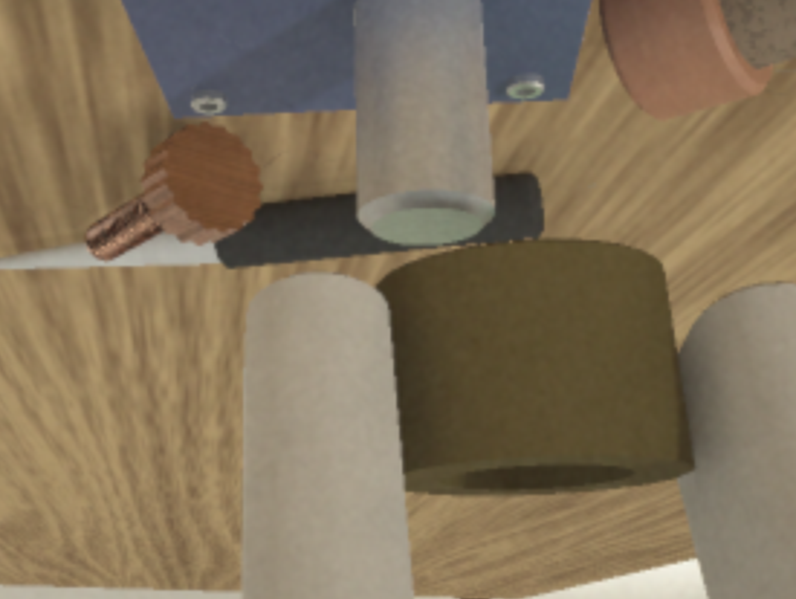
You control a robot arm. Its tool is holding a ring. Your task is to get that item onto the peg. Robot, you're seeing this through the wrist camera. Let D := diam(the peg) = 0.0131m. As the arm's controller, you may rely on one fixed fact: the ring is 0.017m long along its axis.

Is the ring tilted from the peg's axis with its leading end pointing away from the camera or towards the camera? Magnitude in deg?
towards, 1 degree
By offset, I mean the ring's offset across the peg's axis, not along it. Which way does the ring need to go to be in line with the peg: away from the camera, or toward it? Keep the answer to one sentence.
It needs to go away from the camera.
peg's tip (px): (426, 227)
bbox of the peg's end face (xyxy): [371, 207, 481, 245]
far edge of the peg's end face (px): (428, 244)
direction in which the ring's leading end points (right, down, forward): [-0.02, -0.93, 0.36]
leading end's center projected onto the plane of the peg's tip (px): (509, 207)
